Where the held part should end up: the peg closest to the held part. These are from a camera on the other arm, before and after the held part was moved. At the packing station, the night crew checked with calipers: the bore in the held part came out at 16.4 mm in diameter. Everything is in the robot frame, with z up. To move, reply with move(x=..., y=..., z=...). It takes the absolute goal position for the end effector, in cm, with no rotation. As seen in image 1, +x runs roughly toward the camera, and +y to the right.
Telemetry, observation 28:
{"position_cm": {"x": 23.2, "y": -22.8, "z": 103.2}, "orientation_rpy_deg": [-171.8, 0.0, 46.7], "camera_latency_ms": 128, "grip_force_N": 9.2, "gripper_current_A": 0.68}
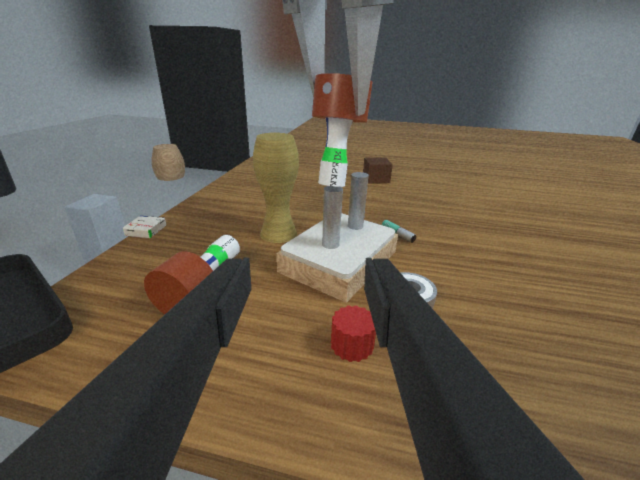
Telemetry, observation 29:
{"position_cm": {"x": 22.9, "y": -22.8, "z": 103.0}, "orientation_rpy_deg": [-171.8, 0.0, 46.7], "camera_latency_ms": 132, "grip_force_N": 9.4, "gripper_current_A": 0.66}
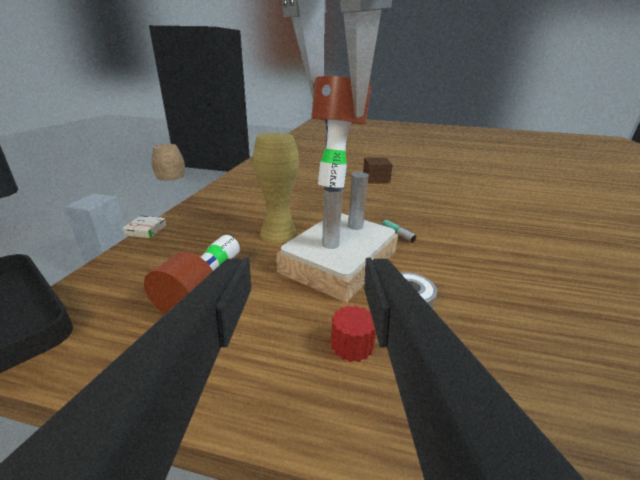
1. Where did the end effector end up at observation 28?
{"x": 23.2, "y": -22.8, "z": 103.2}
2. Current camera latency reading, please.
132 ms
